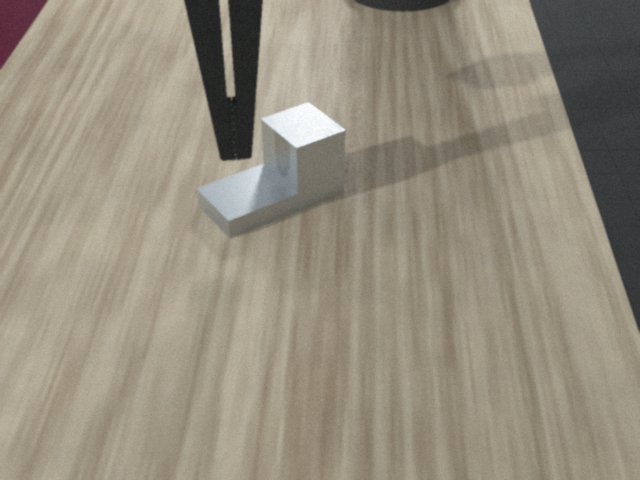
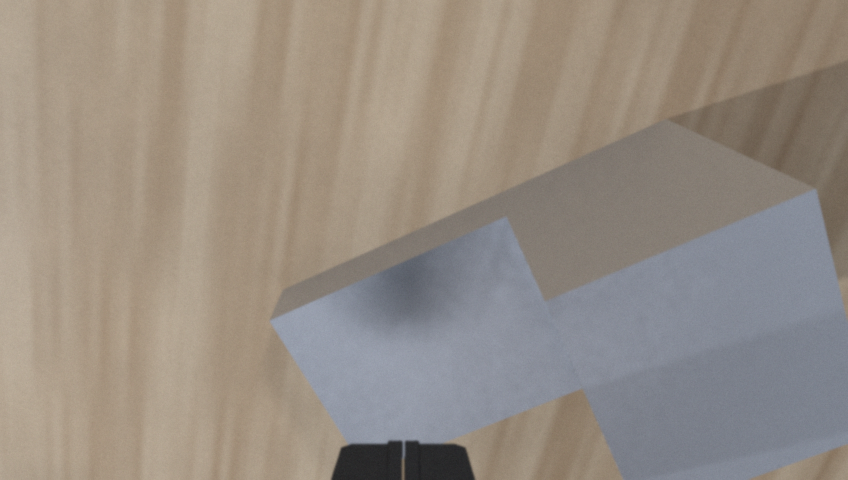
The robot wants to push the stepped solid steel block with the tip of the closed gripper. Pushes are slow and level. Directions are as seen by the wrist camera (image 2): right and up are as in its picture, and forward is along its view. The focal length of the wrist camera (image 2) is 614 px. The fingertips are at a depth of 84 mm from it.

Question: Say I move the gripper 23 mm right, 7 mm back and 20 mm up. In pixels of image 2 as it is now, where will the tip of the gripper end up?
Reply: (583, 322)

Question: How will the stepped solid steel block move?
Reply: It slides, and turns clockwise by about 15° (seen from above).

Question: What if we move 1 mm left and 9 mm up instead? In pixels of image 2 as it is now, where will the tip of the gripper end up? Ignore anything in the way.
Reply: (394, 399)

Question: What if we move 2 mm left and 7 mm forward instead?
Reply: (389, 447)

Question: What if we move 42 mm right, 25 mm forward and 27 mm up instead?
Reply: (642, 258)
